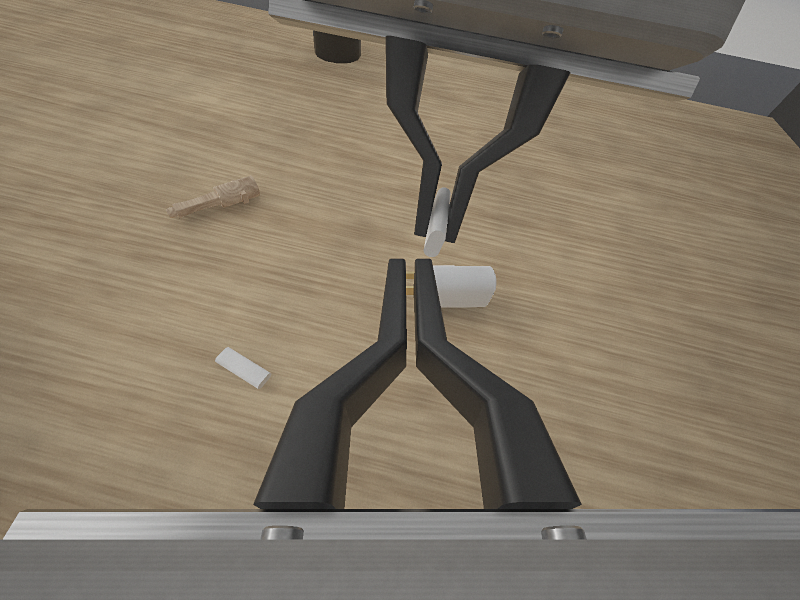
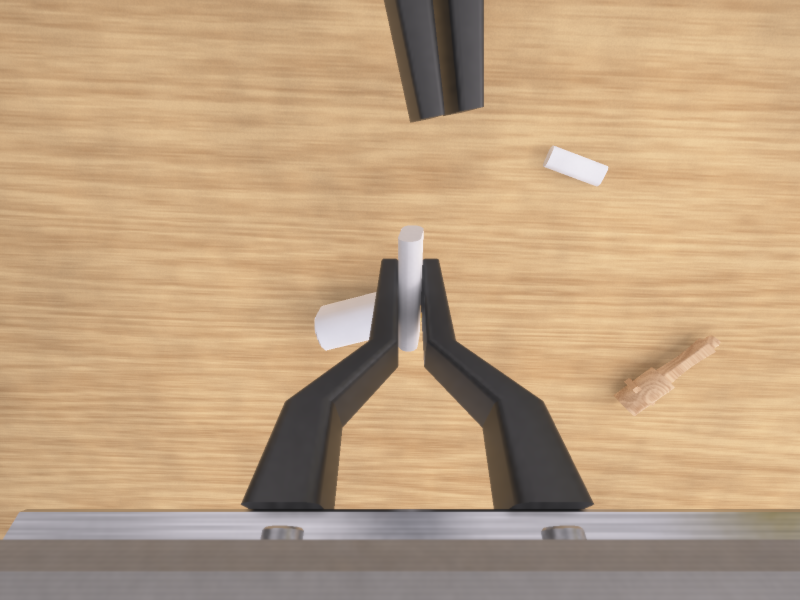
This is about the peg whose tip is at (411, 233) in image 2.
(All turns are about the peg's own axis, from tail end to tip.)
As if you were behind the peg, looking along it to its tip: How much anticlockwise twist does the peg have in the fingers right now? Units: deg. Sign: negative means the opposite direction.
+9
